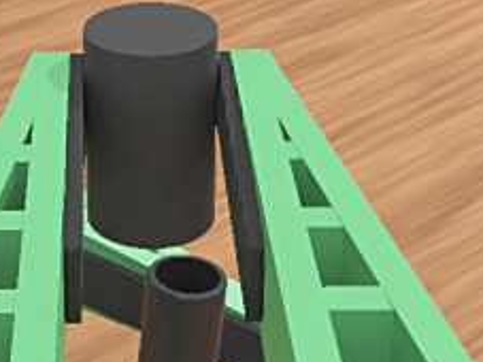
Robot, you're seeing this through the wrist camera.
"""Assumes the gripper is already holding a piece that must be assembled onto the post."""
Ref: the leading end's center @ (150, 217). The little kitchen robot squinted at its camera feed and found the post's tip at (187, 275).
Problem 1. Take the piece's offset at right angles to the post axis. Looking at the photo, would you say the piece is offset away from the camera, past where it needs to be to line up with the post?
No
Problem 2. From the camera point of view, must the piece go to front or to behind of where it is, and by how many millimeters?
To behind, 5 mm
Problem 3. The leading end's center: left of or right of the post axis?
left
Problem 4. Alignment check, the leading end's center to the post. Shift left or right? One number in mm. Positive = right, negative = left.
5
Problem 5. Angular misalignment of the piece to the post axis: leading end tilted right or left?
right
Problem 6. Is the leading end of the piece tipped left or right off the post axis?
right
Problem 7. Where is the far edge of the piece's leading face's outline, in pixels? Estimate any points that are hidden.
(155, 186)
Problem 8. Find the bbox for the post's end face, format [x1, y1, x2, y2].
[147, 253, 228, 298]
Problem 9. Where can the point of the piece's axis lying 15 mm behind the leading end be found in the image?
(150, 103)
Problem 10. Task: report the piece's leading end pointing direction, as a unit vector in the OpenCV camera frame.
[0.02, 0.92, 0.40]
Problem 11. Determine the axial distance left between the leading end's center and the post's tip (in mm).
10
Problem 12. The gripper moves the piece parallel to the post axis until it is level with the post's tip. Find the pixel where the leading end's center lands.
(142, 291)
